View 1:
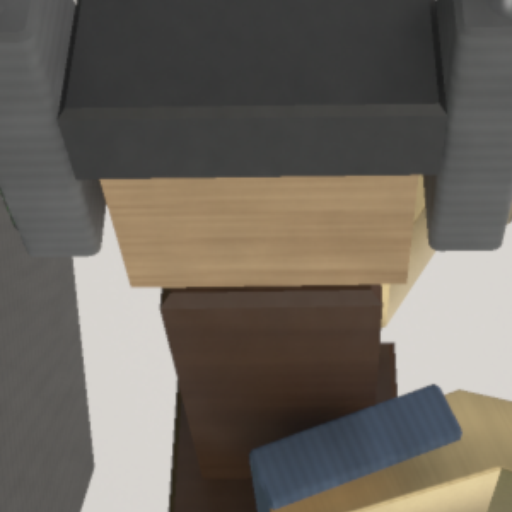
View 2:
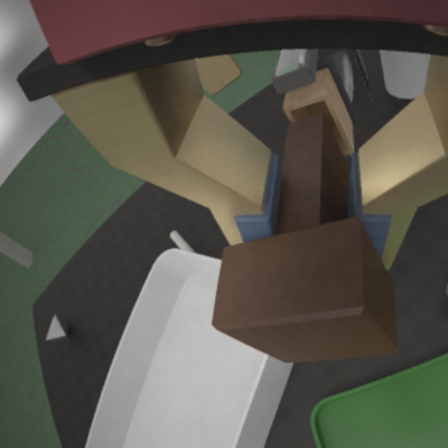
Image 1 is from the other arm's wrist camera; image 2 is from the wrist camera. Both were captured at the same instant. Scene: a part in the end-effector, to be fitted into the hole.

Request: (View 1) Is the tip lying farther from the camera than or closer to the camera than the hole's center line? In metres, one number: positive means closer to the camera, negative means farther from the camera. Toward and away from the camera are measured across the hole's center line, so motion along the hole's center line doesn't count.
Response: 0.000
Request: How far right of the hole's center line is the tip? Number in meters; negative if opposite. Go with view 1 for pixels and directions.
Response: 0.000
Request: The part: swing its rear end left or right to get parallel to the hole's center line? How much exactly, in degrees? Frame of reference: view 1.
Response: 0°
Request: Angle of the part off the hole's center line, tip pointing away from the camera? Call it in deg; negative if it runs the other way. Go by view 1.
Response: 0
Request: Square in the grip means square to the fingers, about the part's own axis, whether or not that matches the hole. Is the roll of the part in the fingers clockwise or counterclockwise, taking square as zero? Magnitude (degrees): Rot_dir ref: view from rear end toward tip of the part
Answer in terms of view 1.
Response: counterclockwise, 21°
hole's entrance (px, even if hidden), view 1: (270, 222)
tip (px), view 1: (271, 255)
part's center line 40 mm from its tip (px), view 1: (285, 420)
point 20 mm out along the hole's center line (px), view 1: (278, 323)
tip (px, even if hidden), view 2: (319, 142)
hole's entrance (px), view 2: (320, 131)
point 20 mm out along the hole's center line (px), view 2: (319, 172)
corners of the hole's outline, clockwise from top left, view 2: (289, 111), (324, 99), (348, 151), (317, 159)
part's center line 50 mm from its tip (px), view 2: (315, 278)
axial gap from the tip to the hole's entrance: 0.005 m
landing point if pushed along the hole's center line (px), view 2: (320, 132)
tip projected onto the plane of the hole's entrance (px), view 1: (269, 224)
